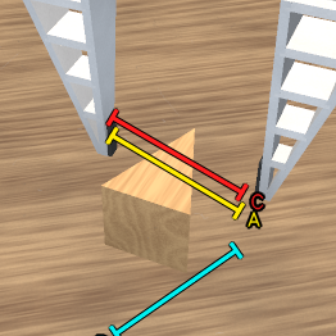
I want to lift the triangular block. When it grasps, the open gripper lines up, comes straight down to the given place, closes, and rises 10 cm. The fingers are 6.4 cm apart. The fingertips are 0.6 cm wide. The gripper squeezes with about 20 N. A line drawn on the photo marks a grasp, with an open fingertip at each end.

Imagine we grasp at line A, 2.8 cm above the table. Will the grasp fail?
No
